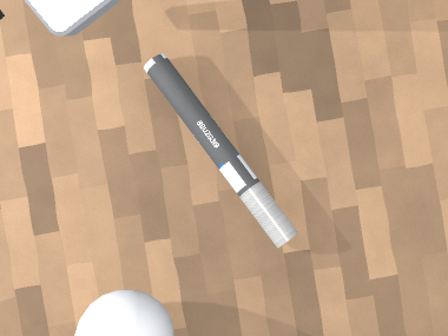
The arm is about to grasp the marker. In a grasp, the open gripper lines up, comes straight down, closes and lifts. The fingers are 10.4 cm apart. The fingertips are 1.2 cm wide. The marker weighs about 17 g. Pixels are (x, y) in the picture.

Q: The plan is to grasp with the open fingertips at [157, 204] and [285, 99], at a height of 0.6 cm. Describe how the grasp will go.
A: It's held firmly, and lifts cleanly.
